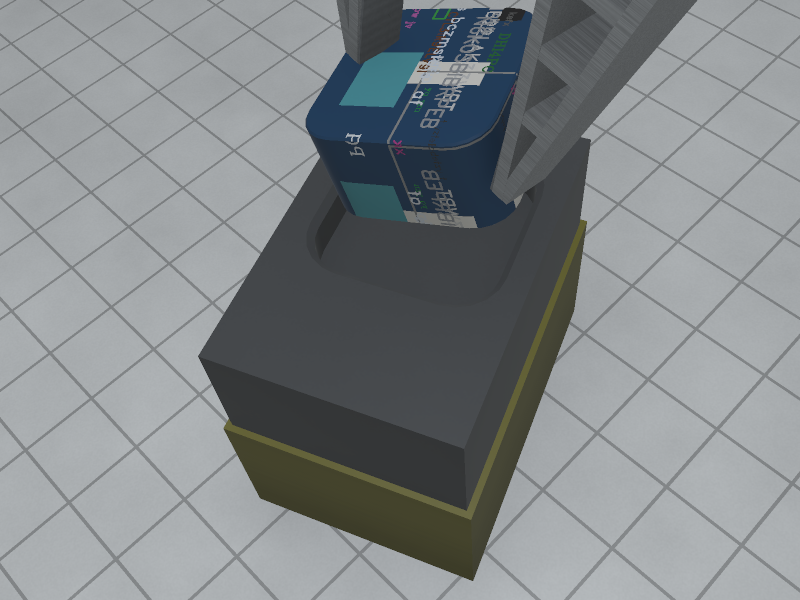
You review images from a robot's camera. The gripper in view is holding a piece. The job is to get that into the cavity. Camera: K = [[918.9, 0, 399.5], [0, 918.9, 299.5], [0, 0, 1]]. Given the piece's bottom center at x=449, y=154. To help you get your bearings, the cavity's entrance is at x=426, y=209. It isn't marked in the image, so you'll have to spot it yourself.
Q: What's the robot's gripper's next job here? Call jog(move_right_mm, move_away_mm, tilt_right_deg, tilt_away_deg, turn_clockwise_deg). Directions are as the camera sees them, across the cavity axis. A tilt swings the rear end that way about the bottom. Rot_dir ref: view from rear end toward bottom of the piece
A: jog(-6.9, 0.5, 12, -6, 1)

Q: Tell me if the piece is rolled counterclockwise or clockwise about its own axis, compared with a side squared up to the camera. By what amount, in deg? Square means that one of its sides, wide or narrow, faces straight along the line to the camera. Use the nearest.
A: 33 deg clockwise

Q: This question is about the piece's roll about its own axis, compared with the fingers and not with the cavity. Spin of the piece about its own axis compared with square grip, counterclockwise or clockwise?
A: counterclockwise

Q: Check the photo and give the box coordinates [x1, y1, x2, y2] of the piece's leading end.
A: [333, 91, 563, 231]

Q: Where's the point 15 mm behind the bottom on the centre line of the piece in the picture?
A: x=433, y=109

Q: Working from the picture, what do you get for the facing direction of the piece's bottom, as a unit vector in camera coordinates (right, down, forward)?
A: [0.29, 0.61, 0.74]

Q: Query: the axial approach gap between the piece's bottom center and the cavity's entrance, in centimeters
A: 2.12

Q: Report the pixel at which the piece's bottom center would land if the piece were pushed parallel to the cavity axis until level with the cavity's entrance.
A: x=451, y=208

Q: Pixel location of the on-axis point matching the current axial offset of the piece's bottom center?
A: x=421, y=155

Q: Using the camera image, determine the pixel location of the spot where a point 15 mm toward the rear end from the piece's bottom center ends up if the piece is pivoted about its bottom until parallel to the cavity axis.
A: x=447, y=111

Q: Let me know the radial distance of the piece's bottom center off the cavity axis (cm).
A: 0.69
